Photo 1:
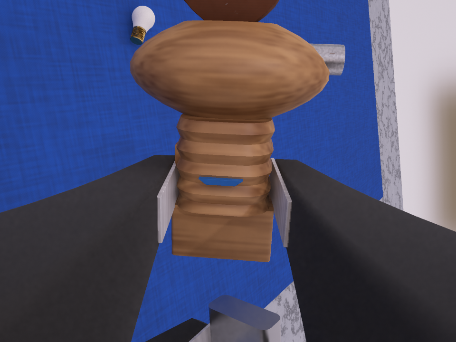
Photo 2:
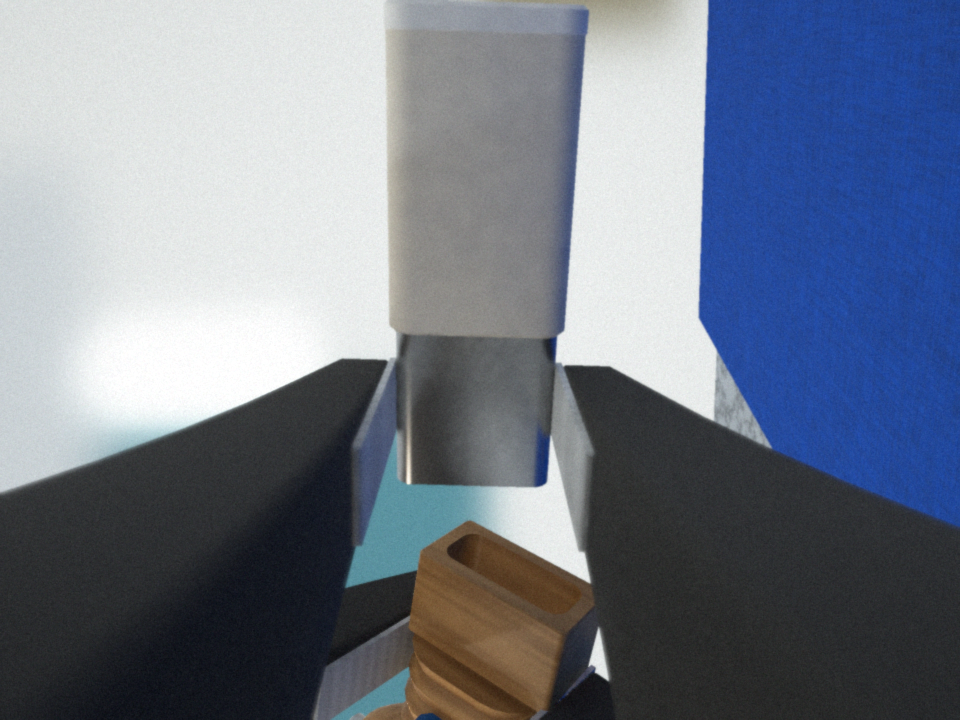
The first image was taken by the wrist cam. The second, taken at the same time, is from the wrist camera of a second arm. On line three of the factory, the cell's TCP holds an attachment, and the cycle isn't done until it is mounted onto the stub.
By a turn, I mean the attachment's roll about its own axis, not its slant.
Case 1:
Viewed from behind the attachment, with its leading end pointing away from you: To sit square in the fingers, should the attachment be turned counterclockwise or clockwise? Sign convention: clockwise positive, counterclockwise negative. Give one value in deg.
-4.6

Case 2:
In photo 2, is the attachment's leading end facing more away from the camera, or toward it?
Toward

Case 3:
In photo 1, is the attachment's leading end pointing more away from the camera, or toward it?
Away
